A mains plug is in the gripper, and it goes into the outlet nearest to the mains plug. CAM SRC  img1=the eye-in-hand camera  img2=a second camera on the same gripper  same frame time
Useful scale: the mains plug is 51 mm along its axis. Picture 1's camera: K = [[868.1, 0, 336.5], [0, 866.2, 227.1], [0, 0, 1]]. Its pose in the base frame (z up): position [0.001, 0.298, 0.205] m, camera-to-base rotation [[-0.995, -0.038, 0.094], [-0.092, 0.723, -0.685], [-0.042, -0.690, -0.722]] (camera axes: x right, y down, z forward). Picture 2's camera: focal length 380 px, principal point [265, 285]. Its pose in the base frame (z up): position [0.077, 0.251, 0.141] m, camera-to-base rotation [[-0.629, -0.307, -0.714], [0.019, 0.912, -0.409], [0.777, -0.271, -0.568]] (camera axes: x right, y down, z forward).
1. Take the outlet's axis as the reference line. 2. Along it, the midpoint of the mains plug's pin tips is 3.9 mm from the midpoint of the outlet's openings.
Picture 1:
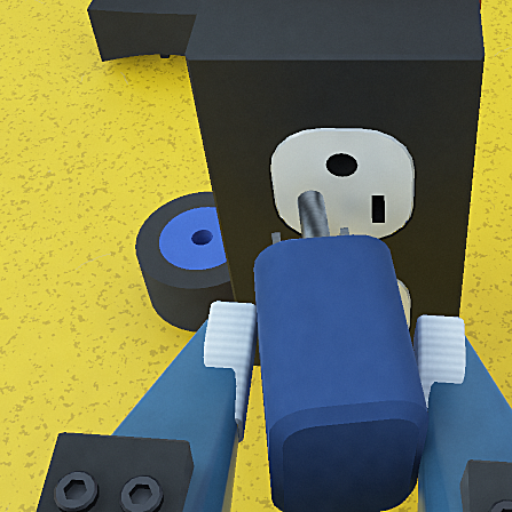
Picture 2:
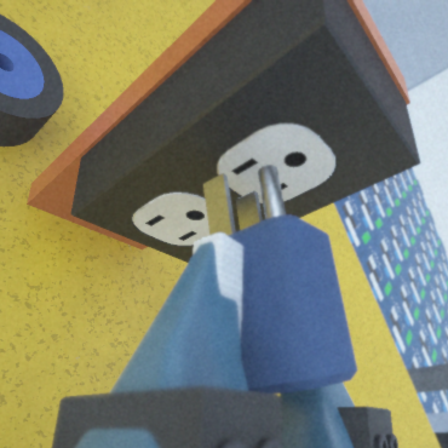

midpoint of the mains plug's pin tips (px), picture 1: [309, 221]
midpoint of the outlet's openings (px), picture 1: [343, 189]
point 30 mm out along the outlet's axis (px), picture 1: [333, 320]
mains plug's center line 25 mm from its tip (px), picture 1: [326, 329]
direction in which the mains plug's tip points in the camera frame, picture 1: [-0.13, -0.71, 0.69]
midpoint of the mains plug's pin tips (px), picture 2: [247, 179]
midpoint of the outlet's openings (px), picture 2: [276, 170]
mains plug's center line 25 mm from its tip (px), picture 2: [263, 275]
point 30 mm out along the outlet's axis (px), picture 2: [283, 278]
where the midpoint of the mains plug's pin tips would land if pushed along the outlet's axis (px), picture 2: [247, 166]
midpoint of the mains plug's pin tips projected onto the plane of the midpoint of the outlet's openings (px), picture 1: [311, 206]

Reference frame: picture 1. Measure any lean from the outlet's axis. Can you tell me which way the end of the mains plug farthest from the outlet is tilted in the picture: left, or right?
Right

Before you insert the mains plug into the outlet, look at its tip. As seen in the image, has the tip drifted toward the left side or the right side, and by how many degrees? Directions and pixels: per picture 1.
The left side, 10.7 degrees

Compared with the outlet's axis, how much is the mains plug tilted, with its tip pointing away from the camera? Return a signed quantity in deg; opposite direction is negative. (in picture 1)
+1.2

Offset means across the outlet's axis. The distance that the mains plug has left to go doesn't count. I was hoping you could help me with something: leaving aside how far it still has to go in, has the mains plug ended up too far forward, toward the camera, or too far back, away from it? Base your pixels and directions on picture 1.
back

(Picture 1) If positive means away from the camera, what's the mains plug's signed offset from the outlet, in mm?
+5.2 mm

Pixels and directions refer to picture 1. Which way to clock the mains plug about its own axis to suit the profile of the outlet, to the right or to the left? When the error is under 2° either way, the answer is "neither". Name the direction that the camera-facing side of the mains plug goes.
left

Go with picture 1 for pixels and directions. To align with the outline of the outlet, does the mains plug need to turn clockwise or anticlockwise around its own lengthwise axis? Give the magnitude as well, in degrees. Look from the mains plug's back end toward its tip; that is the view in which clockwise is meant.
4.1° anticlockwise

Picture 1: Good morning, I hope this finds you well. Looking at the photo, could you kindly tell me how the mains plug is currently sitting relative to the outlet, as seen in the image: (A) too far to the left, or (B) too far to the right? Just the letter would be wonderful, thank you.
A
